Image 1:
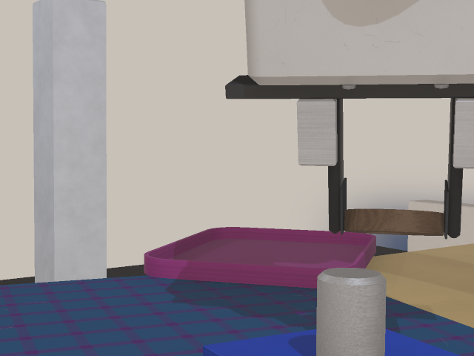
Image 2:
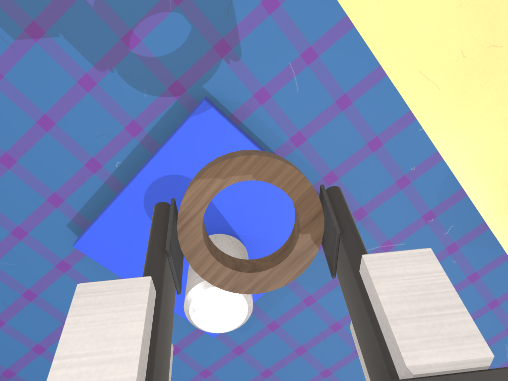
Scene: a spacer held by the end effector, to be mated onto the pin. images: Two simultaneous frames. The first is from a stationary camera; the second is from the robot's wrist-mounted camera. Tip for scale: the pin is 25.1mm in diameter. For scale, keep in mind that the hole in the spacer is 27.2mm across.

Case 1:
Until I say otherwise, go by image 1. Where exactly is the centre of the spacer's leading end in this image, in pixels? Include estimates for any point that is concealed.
x=393, y=233
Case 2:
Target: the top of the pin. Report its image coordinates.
x=351, y=272
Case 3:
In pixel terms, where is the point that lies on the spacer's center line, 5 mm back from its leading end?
x=393, y=221
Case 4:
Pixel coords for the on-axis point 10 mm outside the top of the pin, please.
x=352, y=245
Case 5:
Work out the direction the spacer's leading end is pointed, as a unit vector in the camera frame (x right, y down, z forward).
[-0.05, 0.99, -0.09]
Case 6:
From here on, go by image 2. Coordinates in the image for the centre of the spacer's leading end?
x=249, y=217
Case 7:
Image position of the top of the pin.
x=218, y=310
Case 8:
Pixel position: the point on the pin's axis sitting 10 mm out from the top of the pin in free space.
x=218, y=330
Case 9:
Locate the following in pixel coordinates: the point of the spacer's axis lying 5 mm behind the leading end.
x=250, y=223
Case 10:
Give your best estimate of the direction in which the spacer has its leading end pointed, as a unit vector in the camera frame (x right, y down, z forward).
[-0.08, -0.26, 0.96]
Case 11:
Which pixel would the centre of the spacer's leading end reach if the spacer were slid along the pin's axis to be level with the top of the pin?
x=248, y=203
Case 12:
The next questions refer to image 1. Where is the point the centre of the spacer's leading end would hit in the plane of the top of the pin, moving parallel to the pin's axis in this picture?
x=392, y=256
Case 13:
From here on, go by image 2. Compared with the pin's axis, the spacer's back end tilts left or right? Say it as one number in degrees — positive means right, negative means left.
-0.3
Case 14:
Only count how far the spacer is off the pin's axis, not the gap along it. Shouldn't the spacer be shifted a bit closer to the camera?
No
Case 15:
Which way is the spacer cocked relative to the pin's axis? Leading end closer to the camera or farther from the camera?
farther
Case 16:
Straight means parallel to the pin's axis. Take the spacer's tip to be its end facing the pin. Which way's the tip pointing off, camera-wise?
Away from the camera.
